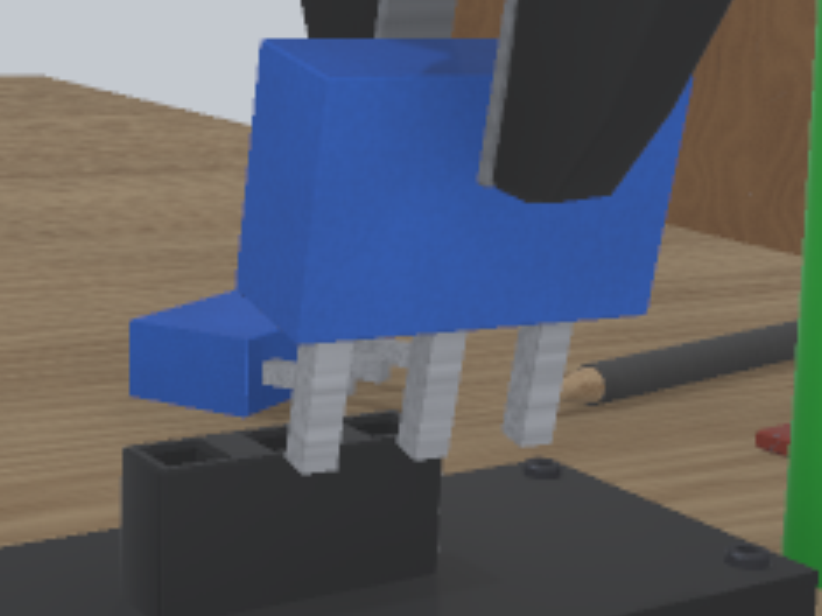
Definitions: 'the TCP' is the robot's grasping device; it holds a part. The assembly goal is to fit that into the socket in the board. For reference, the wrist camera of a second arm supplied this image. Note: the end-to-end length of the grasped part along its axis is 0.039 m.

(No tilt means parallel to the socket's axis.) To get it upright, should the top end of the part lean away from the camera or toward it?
away

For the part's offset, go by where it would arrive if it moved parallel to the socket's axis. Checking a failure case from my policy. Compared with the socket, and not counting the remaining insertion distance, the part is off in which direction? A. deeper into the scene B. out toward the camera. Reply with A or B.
B

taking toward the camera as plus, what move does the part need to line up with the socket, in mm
-13 mm

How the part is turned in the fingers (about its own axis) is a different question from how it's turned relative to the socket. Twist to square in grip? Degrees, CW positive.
-10.5°

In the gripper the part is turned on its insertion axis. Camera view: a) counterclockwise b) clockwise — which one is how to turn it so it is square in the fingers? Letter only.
a

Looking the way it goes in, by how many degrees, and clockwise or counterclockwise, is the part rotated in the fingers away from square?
It's rotated 10.5° clockwise away from square.

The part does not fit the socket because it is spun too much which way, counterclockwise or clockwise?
clockwise

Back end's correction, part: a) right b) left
b

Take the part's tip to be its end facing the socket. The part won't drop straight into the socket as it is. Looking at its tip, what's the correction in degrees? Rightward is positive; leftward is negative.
+5.1°

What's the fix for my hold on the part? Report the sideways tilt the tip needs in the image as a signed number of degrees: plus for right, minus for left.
5.1°

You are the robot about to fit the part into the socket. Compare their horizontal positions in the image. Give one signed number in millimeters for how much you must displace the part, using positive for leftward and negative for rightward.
+14 mm

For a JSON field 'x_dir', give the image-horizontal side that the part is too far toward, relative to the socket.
right
